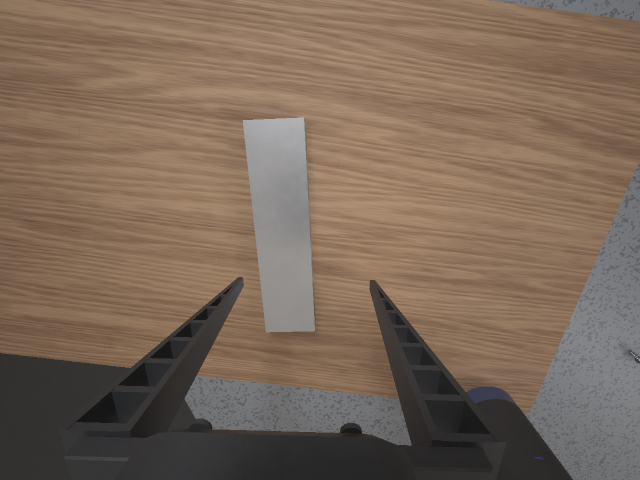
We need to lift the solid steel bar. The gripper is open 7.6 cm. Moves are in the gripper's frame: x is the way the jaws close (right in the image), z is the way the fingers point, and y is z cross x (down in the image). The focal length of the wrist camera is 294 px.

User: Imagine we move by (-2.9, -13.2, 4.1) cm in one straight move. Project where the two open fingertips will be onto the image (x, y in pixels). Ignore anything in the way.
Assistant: (200, 51) and (325, 52)

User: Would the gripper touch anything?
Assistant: No.

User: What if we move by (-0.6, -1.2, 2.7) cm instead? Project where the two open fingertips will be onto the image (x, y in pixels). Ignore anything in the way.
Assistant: (244, 248) and (356, 251)

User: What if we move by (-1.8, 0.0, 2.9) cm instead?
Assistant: (228, 262) and (337, 265)

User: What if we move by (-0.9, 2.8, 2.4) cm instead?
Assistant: (242, 302) and (349, 304)

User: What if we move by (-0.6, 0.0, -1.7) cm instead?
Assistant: (223, 295) and (362, 298)
